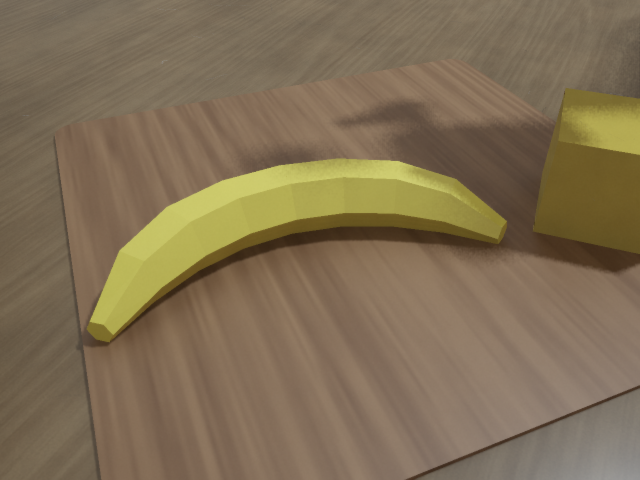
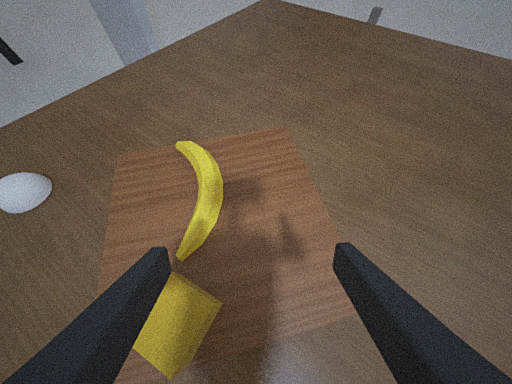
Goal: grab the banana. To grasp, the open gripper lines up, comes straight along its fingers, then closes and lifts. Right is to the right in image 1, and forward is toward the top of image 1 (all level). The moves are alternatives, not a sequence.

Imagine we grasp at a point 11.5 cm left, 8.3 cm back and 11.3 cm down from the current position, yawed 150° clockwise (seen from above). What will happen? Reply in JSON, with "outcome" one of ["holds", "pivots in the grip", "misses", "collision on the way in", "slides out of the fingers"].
{"outcome": "holds"}

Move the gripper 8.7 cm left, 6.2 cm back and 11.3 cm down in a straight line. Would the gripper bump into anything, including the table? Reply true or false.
false
